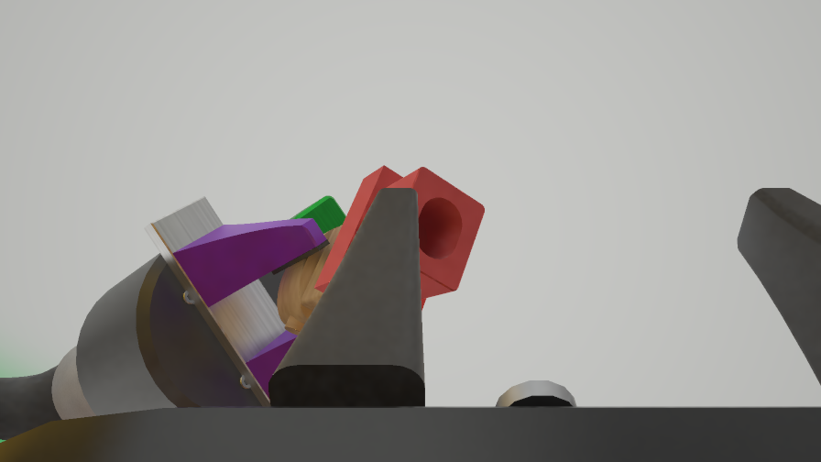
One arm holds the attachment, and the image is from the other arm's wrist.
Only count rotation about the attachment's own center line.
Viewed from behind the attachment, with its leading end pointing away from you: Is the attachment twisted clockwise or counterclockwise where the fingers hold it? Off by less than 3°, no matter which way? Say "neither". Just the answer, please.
Clockwise
